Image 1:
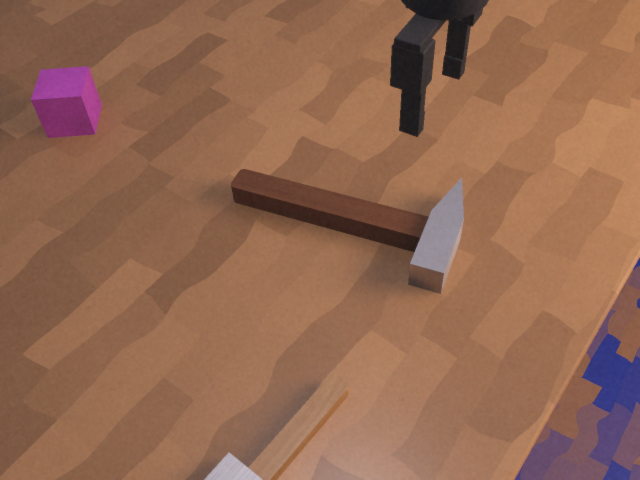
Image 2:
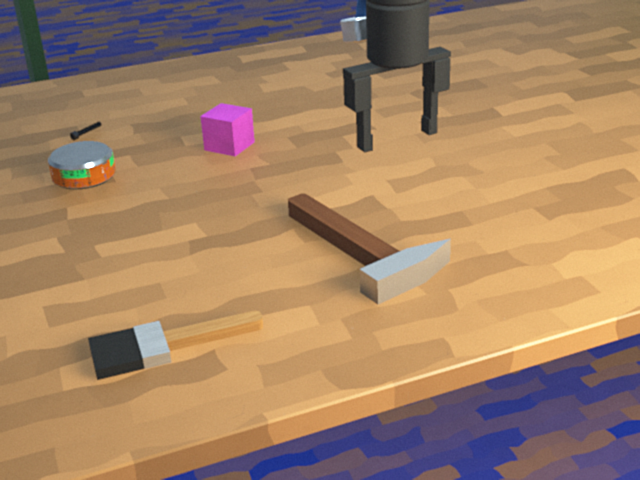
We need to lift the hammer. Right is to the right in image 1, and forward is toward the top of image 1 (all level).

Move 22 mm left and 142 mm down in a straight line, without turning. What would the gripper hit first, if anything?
Nothing
